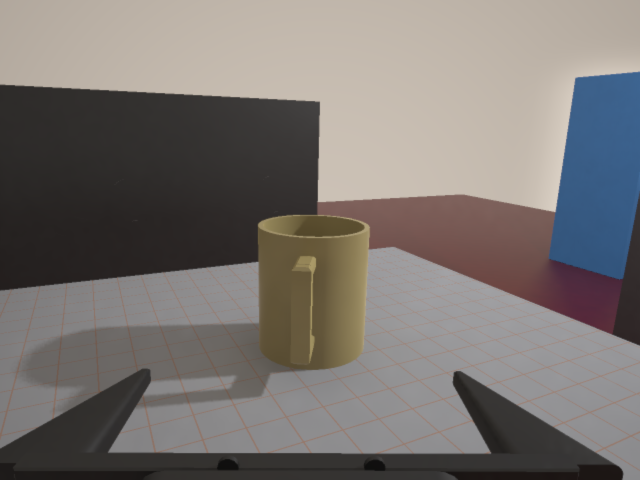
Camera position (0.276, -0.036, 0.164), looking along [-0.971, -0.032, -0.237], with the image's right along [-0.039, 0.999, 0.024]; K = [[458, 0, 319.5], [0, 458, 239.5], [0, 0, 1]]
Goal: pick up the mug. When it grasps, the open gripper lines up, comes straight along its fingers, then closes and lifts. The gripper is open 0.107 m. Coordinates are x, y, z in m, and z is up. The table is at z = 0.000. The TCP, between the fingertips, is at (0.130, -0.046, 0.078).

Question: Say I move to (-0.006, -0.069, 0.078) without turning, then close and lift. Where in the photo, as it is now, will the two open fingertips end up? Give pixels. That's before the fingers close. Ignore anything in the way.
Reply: (199, 262) and (365, 265)

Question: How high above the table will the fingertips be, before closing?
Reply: 0.078 m

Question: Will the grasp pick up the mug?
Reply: Yes.

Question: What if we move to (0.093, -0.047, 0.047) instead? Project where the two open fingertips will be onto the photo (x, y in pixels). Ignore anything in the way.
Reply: (185, 394) and (423, 395)
